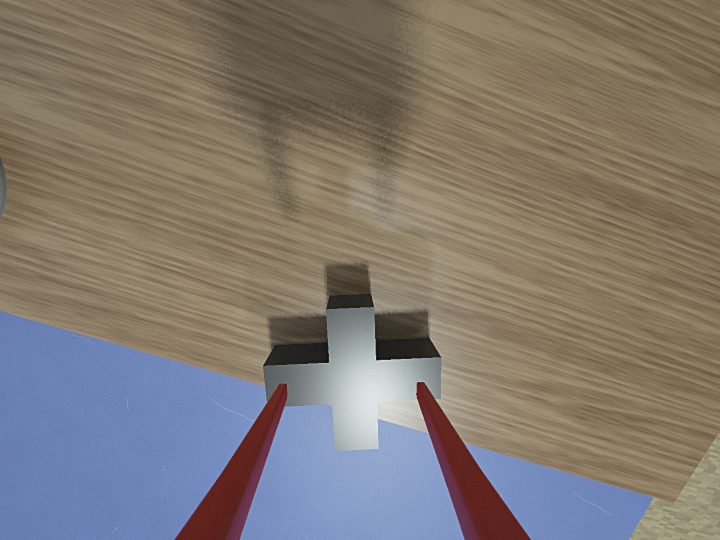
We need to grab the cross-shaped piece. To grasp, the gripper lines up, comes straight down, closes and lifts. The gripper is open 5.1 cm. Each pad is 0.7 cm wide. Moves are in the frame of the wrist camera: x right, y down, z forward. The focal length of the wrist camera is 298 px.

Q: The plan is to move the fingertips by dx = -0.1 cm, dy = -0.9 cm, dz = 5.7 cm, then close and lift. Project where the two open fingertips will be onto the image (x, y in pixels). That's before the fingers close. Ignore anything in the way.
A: (310, 335) and (397, 334)

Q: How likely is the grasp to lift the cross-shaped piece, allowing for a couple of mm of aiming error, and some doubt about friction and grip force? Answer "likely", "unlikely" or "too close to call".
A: too close to call

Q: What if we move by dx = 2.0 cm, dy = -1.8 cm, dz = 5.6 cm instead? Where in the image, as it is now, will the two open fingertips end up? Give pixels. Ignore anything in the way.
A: (344, 321) and (431, 320)

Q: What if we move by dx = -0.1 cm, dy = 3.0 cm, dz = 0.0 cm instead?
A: (284, 467) and (413, 464)

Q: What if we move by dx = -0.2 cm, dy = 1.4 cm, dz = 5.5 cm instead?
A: (307, 375) and (395, 374)

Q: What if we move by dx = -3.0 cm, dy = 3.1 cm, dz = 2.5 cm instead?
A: (238, 434) and (345, 432)
